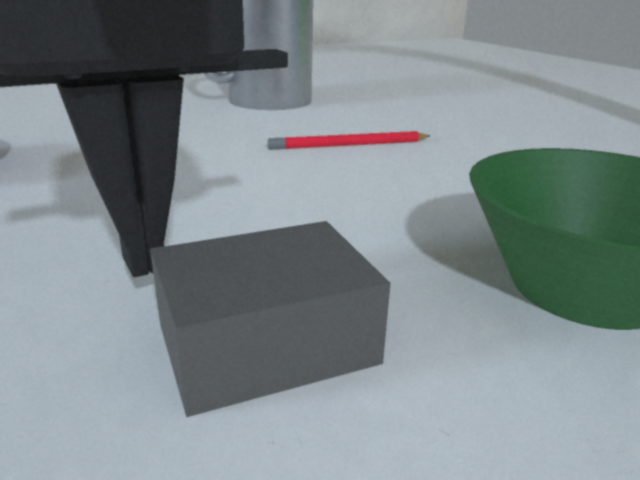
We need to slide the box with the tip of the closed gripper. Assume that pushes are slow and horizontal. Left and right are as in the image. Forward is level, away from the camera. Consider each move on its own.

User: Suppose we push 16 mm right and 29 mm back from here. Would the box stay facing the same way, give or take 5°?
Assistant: No

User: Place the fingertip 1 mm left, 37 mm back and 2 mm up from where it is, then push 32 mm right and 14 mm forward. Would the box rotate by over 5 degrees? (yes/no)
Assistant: yes

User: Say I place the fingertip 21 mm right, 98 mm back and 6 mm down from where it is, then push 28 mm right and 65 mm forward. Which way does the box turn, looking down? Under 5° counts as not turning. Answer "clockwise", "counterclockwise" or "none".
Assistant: clockwise
